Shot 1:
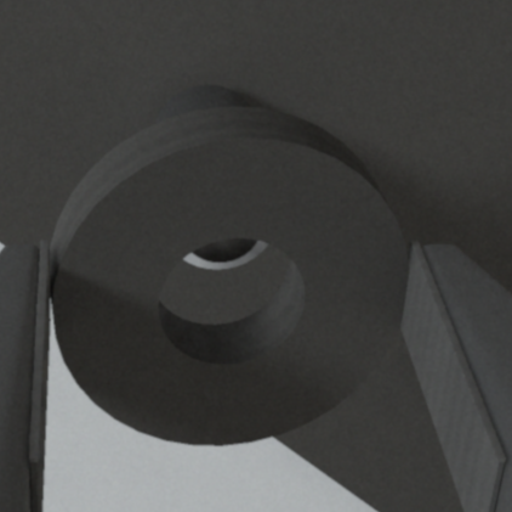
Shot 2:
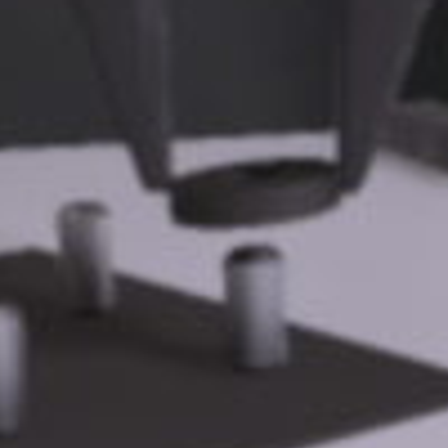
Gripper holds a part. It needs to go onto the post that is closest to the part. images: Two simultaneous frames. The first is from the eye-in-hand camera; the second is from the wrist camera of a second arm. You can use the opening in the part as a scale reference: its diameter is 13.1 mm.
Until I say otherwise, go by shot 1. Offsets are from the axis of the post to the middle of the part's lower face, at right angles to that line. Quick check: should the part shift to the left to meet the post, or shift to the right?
It should shift to the right.
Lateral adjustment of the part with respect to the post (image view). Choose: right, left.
Right
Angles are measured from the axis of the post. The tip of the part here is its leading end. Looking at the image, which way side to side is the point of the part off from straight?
Left
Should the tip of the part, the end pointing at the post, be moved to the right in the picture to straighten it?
Yes
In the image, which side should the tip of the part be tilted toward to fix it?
Right
